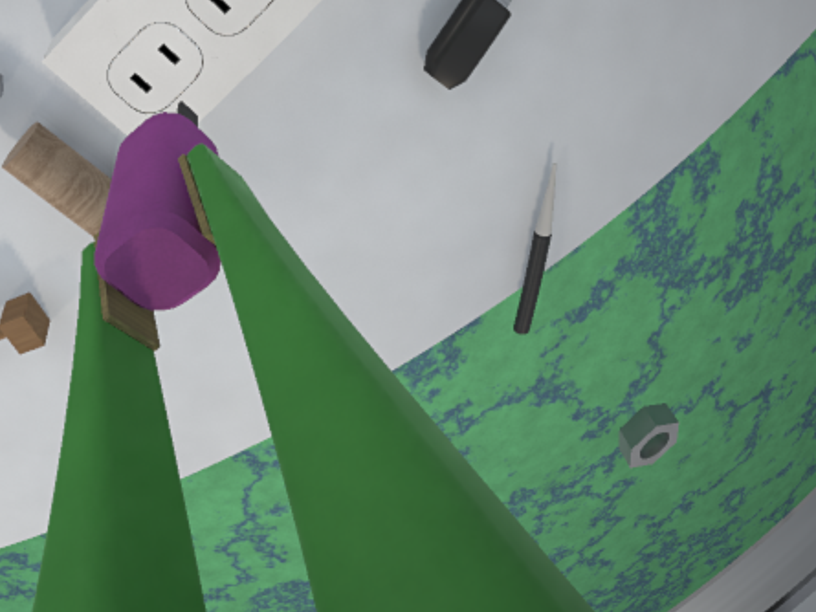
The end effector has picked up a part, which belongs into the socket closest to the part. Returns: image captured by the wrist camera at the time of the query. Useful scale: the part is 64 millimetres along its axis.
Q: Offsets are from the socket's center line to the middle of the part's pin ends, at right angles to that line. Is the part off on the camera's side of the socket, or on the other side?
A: the other side
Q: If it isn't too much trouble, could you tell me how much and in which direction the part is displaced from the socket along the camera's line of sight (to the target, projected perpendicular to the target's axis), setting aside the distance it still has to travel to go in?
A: 6 mm away from the camera
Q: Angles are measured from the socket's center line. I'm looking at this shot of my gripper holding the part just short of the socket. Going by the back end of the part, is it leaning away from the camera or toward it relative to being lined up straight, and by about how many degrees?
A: Away from the camera, 4°
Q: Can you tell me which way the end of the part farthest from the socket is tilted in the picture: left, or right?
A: Left
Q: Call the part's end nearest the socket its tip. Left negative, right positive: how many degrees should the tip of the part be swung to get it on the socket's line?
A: -4°
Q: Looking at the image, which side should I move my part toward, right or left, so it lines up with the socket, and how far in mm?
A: Left, 4 mm
